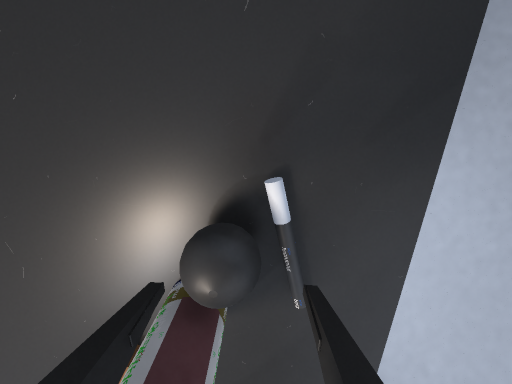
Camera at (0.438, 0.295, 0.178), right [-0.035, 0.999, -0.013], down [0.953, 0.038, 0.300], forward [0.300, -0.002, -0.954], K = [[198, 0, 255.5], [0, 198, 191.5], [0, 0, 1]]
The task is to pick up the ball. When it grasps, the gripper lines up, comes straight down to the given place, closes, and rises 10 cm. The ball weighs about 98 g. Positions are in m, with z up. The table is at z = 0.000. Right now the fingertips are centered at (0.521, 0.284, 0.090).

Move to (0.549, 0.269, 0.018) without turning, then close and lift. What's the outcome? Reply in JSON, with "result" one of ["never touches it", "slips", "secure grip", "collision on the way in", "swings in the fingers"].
{"result": "secure grip"}
